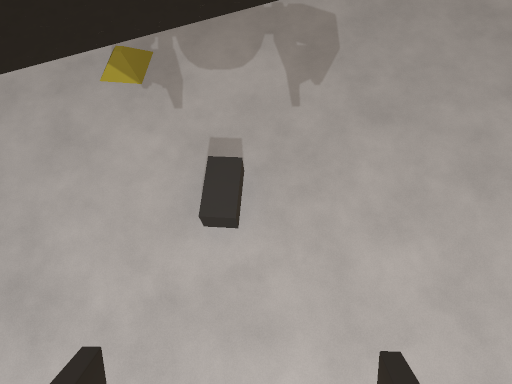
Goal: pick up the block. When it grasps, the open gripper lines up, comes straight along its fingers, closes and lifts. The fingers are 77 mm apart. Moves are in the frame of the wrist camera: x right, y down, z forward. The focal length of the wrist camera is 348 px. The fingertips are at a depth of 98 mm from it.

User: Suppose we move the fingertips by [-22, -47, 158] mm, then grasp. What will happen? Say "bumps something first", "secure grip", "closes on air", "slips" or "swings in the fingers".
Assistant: secure grip

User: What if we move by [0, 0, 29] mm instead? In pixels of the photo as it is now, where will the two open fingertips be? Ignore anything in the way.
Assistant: [137, 329] and [348, 332]

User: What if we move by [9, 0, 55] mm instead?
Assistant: [177, 306] and [353, 307]

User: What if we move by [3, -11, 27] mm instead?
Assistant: [145, 301] and [359, 303]

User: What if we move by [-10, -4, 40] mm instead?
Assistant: [122, 308] and [316, 310]
